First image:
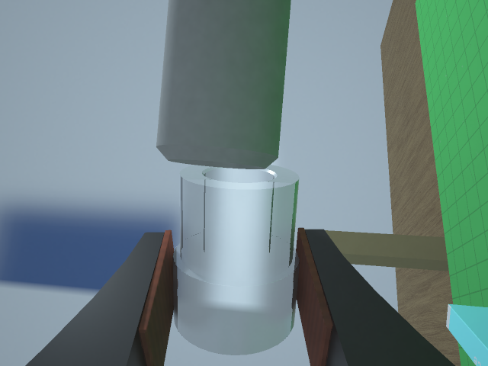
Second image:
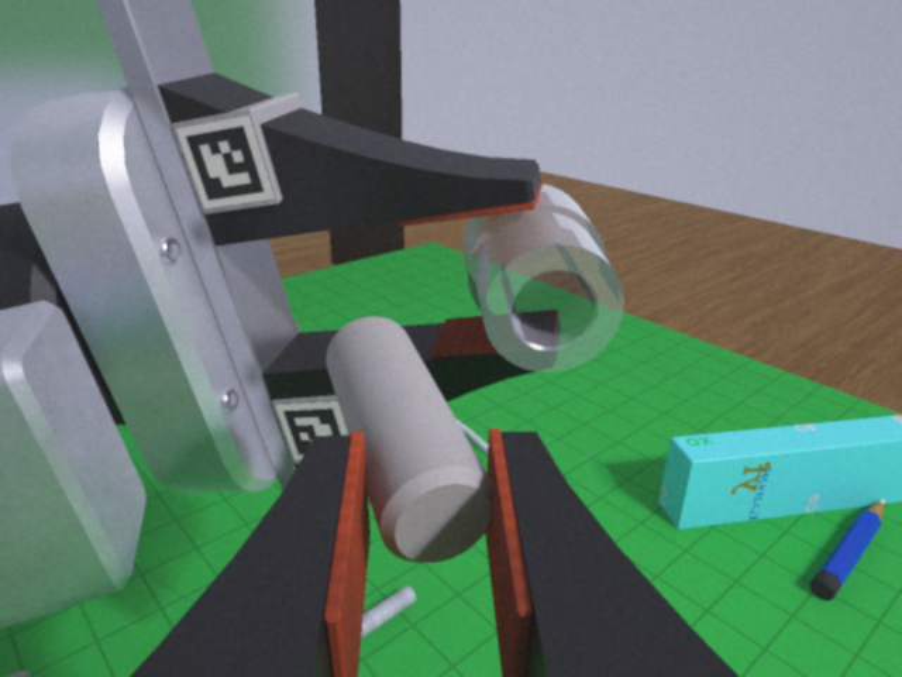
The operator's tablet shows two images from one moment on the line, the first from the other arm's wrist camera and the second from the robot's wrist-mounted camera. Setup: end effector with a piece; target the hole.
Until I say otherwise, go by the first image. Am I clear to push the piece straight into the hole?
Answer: Not yet. Swing the piece's tail end 3° to the left and 15° toward the viewer, pivoting on its tip. Shift the piece 3.3 mm to the right and 30.8 mm away from the viewer. Then guide it straight in.
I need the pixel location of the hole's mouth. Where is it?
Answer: x=239, y=173
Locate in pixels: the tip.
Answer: x=217, y=164
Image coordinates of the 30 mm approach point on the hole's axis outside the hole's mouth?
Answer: x=245, y=11
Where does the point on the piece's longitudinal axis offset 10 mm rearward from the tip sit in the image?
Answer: x=224, y=75
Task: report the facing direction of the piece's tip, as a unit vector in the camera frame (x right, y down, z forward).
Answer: [-0.08, 1.00, -0.01]
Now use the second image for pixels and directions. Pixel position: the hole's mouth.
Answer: x=553, y=311
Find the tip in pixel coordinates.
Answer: x=367, y=351
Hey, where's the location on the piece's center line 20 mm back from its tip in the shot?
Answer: x=399, y=422
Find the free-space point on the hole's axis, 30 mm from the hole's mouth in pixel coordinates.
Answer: x=596, y=413
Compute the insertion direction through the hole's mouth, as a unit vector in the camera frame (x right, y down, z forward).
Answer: [-0.05, -0.47, 0.88]
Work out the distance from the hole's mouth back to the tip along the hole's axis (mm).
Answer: 8.2 mm
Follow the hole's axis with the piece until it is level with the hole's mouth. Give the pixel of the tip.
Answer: x=371, y=328
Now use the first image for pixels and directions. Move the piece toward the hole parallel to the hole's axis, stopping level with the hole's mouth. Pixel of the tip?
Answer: x=215, y=233
